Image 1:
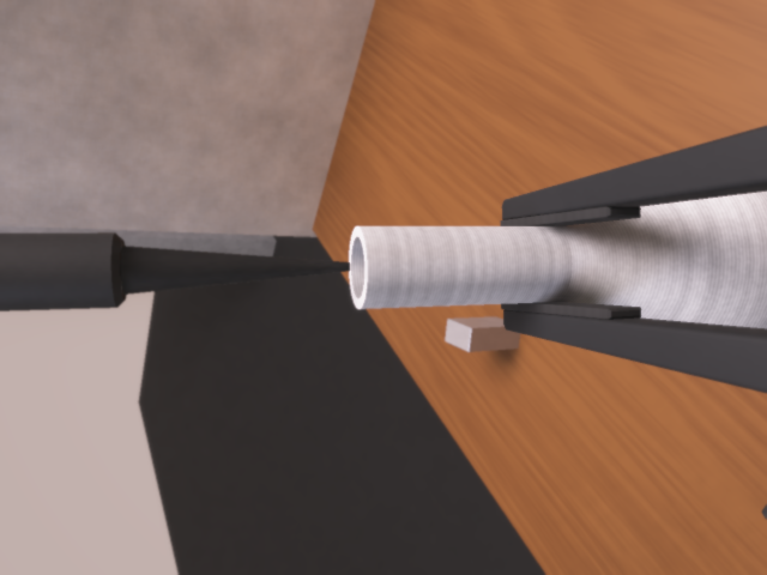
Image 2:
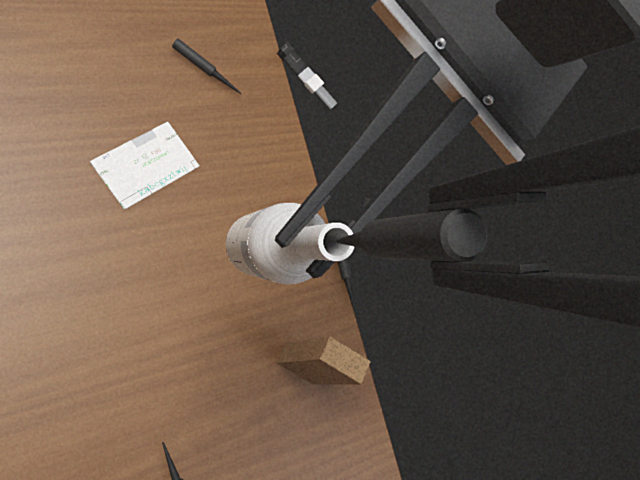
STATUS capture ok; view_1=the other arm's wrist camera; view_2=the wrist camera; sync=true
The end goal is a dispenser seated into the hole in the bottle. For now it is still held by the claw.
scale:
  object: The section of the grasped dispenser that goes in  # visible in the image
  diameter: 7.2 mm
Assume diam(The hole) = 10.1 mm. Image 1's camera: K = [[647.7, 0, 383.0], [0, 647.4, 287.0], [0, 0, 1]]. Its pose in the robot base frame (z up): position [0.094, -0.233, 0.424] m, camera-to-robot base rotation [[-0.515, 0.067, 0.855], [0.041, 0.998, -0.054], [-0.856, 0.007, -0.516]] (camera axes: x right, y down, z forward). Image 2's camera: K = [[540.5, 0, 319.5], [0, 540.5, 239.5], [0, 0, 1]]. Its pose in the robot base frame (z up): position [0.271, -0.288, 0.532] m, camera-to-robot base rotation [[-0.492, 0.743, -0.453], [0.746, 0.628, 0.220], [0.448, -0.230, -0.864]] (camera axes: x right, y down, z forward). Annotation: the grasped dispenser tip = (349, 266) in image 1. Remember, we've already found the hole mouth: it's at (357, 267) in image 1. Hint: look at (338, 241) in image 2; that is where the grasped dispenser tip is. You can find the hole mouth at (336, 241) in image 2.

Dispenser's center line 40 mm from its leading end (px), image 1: (76, 271)
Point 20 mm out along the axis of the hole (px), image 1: (229, 270)
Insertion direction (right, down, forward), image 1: [0.97, -0.03, 0.26]
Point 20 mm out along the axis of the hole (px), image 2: (357, 241)
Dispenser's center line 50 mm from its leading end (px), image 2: (402, 237)
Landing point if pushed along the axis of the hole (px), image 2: (336, 241)
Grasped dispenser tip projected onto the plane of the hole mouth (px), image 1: (357, 266)
